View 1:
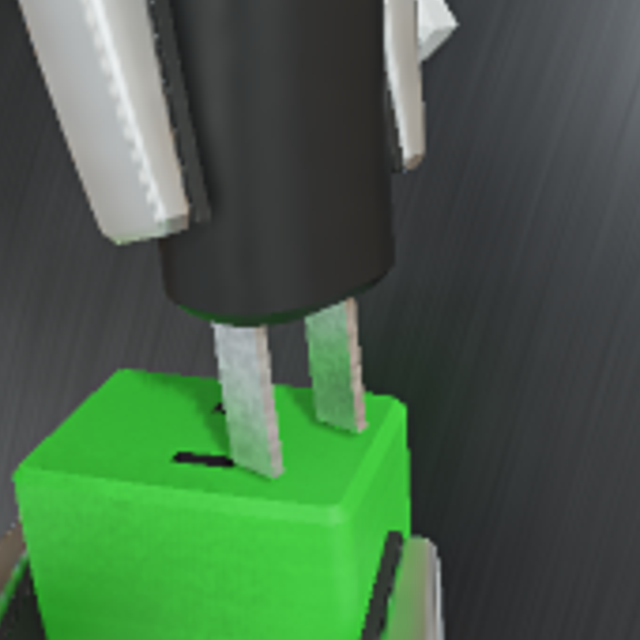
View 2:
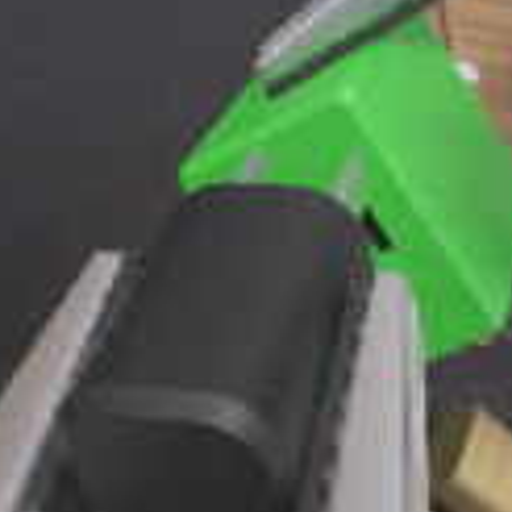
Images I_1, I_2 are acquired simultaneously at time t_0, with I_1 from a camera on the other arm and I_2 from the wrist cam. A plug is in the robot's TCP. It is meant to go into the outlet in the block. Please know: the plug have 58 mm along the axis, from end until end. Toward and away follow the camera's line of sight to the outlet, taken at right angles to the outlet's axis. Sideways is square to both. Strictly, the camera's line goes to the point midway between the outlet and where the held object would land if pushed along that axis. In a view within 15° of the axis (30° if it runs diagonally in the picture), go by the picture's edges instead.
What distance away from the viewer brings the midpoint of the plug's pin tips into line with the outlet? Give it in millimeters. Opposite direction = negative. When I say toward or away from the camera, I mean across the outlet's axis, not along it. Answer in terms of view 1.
8

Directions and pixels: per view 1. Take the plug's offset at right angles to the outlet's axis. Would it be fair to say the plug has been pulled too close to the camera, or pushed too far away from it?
pulled

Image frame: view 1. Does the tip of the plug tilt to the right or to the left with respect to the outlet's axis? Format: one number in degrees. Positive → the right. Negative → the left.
3

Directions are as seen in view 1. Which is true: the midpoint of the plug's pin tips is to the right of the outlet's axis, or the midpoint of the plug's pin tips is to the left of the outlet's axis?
right

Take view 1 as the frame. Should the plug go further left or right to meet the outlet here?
left
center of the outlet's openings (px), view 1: (224, 434)
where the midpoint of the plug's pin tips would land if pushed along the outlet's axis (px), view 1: (302, 461)

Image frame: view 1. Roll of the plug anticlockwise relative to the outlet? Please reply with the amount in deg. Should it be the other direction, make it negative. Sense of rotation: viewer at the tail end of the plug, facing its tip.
-28

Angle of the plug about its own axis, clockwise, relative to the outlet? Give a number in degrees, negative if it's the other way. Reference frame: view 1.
28
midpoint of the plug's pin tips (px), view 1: (301, 447)
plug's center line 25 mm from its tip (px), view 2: (259, 284)
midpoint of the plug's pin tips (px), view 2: (311, 173)

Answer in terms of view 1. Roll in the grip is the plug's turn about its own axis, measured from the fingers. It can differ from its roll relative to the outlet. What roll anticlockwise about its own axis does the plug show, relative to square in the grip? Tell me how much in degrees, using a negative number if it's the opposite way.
0
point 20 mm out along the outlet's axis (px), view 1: (211, 262)
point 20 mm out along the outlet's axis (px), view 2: (292, 329)
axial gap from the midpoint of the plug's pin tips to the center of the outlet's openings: 2 mm
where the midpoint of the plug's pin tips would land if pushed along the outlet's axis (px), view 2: (314, 167)
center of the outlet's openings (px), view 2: (333, 246)

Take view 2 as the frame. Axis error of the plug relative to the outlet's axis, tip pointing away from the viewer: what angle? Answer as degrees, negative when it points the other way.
-2

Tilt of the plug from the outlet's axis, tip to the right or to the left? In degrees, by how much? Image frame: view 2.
3 degrees left

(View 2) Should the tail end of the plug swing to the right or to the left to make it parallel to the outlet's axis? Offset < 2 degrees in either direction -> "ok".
left
